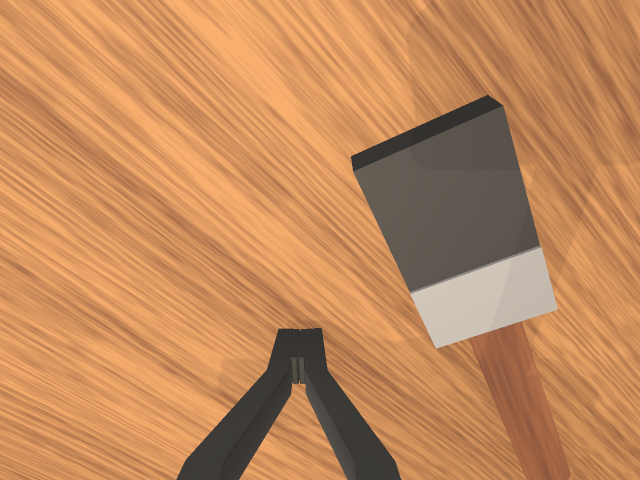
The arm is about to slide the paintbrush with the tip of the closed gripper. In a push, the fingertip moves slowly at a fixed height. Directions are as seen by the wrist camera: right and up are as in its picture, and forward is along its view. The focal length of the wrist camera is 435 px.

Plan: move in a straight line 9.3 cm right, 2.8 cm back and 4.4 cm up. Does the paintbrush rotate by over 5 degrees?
Yes
